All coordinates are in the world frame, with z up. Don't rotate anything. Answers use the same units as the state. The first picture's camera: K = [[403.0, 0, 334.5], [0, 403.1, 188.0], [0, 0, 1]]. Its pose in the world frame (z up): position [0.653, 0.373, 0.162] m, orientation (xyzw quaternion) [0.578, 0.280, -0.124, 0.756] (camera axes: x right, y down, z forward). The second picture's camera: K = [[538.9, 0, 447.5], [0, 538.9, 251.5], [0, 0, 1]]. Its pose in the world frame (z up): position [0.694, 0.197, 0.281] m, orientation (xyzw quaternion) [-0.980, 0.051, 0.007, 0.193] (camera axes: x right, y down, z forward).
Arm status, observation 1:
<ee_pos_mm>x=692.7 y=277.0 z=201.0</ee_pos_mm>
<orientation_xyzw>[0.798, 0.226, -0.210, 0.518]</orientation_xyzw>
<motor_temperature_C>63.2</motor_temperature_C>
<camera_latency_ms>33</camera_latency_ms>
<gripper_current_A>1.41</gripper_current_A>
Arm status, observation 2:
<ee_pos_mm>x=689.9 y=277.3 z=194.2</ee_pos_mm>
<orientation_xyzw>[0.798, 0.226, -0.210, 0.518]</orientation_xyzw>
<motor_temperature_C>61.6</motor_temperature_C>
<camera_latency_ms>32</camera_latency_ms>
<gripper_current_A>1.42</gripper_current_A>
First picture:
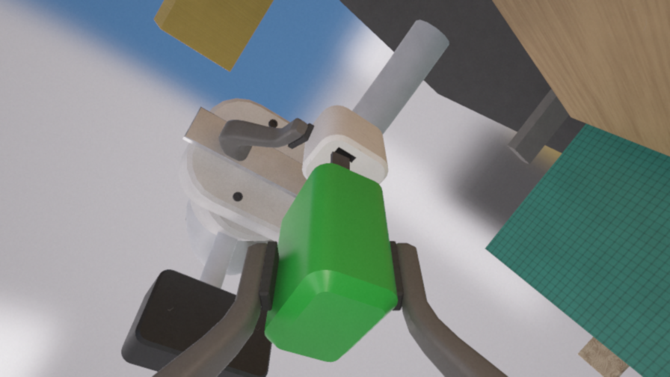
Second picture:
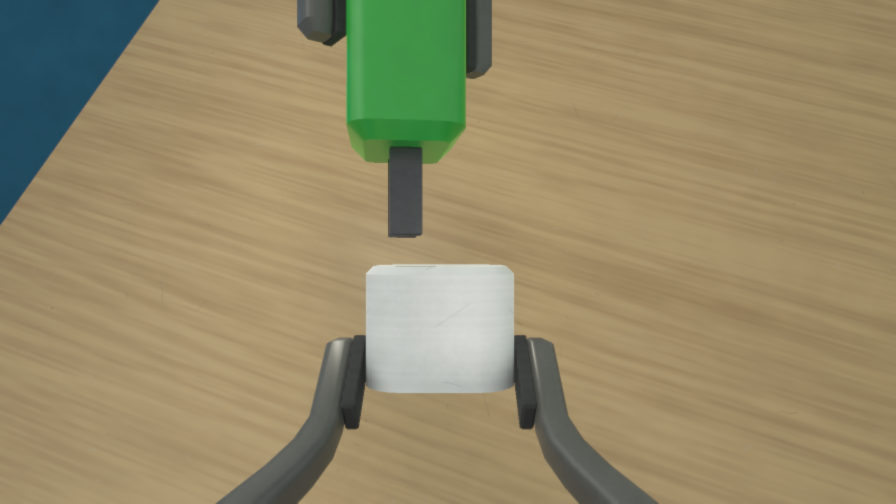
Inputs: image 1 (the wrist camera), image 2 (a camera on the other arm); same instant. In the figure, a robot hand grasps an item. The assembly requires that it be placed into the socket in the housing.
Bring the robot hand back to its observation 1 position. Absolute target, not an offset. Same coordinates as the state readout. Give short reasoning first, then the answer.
Now at x=689.9 y=277.3 z=194.2
Move by x=2.8 y=-0.3 z=6.8
x: 689.9 + 2.8 = 692.7
y: 277.3 - 0.3 = 277.0
z: 194.2 + 6.8 = 201.0
=> x=692.7 y=277.0 z=201.0
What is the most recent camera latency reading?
32 ms
